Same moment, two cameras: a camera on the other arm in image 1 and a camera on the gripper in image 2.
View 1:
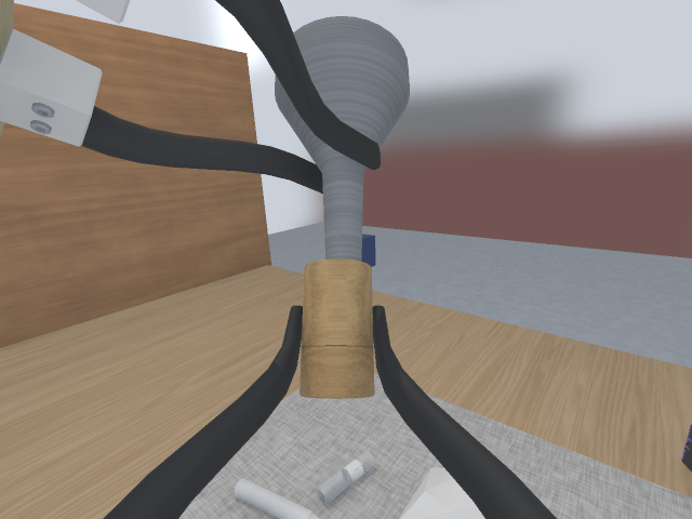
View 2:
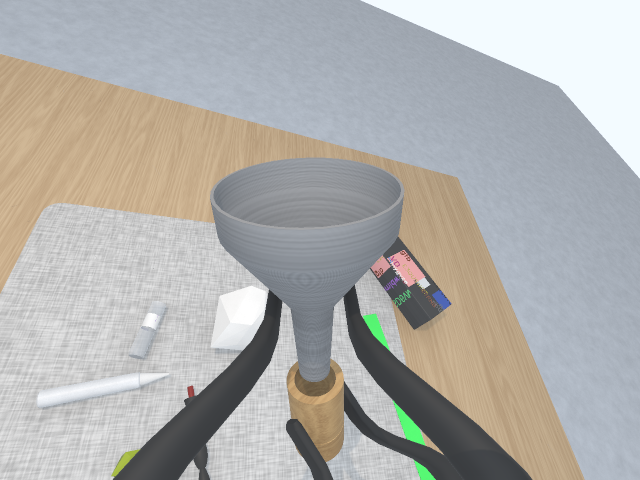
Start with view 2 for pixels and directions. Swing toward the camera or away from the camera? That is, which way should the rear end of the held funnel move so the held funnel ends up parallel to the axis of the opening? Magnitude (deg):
2 degrees away

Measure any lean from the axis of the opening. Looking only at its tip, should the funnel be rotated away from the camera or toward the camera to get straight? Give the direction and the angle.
Toward the camera, 2°

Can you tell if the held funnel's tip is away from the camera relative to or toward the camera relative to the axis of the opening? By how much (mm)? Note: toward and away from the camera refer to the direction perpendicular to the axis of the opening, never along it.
2 mm away

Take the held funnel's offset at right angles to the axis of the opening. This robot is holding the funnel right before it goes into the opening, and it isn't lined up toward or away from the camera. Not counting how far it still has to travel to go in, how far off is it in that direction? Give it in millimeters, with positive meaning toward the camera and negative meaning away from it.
-2 mm

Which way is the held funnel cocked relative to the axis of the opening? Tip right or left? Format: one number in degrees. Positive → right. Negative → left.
-1

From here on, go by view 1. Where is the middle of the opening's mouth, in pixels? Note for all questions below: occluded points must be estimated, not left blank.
(338, 268)

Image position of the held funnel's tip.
(343, 264)

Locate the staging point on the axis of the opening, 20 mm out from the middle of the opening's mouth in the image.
(338, 209)

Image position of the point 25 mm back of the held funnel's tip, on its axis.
(343, 190)

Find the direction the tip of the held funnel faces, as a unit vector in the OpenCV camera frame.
[0.01, 0.97, -0.26]

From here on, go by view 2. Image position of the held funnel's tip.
(314, 368)

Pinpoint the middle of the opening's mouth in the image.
(315, 377)

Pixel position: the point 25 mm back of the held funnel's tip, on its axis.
(312, 317)

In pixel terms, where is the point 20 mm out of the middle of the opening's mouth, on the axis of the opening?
(312, 337)

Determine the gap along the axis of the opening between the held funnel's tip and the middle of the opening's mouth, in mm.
2

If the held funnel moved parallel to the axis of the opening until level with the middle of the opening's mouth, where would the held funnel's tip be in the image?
(314, 372)

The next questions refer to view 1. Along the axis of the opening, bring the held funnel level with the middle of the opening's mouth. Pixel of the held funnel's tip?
(343, 270)

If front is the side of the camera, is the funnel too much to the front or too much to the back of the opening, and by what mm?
Too much to the back, 2 mm.

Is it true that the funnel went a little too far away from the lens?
Yes

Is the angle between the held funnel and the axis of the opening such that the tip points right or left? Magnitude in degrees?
1 degree right
